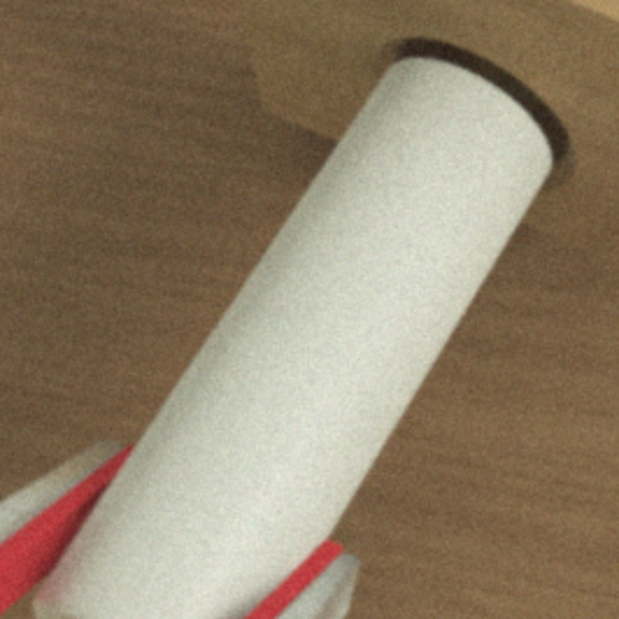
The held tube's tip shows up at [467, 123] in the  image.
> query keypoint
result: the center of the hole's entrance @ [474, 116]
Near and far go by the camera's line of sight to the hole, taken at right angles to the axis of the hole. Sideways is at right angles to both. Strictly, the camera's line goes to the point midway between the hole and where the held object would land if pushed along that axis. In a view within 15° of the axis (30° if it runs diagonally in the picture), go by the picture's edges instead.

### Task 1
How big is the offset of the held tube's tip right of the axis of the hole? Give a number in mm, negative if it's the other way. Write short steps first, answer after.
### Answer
Tip at [467, 123], hole at [474, 116]
Gap along the axis ≈ 1.5 mm
Pushed straight in, it lands at [473, 114]
Its miss has a component of 1.9 px left
Scale that way ≈ 8.12 px/mm
Offset = 1.9 / 8.12 = 0.2 mm
So: -0.2
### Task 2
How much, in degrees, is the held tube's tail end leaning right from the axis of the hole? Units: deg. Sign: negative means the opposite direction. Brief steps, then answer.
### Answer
Tip at [467, 123]
50 mm back along its center line: [257, 453]
If it were straight, that would be at [258, 455]
The difference has a component of 1.7 px left
At about 8.89 px/mm, that's 1.7 / 8.89 = 0.2 mm
Its tail end leans asin(0.2 / 50) = 0° that way
So: 0
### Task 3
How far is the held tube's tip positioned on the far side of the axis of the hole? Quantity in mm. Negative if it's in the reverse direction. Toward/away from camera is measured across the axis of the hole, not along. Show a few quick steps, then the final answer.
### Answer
Tip at [467, 123], hole at [474, 116]
Gap along the axis ≈ 1.5 mm
Pushed straight in, it lands at [473, 114]
Its miss has a component of 1.1 px towards the camera
Scale that way ≈ 3.76 px/mm
Offset = 1.1 / 3.76 = 0.3 mm
So: -0.3
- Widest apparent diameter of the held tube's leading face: 190 px
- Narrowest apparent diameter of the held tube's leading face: 88 px
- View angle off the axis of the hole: 62°
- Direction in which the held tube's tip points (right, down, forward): [0.45, -0.79, 0.42]
